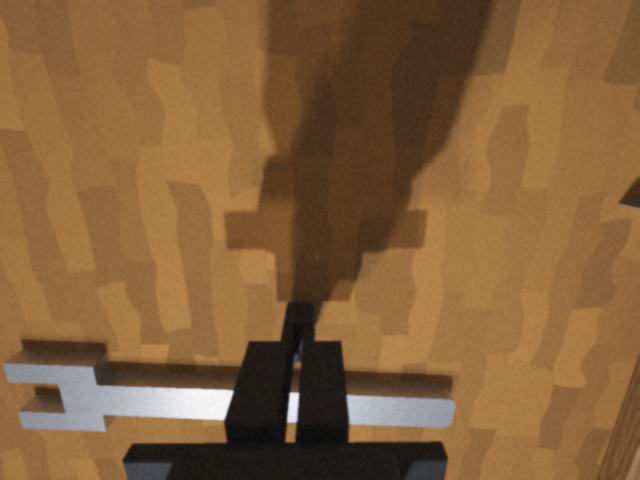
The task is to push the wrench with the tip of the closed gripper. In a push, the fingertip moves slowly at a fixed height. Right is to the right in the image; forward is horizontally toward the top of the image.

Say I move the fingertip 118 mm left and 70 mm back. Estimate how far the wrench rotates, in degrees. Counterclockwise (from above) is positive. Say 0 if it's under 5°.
15

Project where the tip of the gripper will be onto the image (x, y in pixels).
(101, 424)

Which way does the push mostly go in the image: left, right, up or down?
left

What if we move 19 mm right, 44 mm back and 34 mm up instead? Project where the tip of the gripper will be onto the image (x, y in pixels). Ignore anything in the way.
(340, 443)

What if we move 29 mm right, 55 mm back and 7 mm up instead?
(354, 414)
